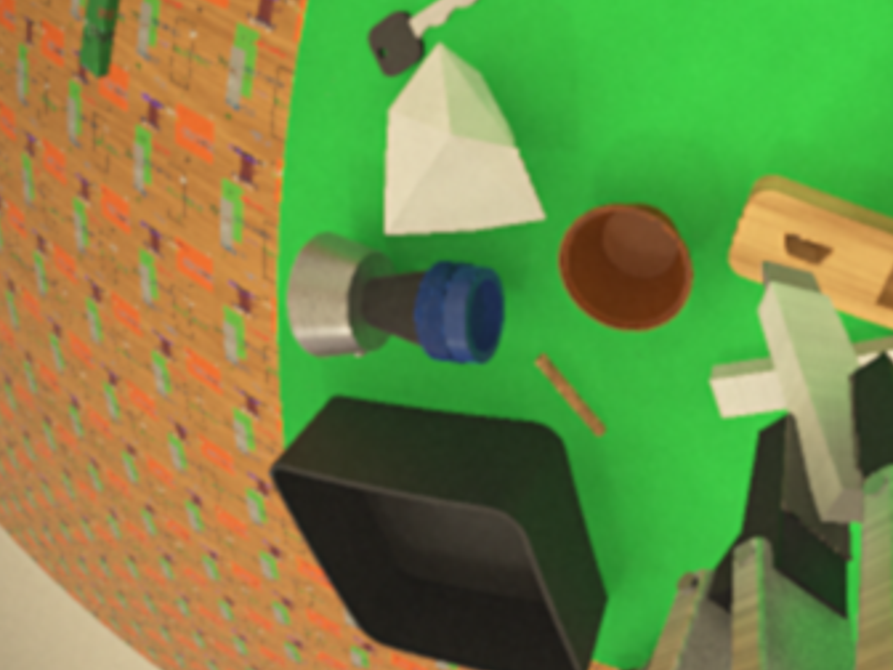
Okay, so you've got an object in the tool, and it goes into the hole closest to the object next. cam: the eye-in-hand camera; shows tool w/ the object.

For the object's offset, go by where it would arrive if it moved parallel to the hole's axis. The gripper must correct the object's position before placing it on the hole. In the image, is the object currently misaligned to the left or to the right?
To the left
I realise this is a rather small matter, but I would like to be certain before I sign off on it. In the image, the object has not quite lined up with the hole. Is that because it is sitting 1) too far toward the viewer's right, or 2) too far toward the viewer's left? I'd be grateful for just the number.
2
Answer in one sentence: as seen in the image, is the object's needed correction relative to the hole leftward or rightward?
Its needed correction is rightward.
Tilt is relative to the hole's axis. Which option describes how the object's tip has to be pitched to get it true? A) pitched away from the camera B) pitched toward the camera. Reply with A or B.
A
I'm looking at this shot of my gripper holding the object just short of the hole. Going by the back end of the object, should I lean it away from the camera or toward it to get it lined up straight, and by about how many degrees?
Toward the camera, 5°
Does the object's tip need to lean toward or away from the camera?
It needs to lean away from the camera.
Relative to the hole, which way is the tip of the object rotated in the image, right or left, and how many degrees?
Left, 14 degrees
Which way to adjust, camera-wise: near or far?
Far.
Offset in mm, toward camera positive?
1.7 mm
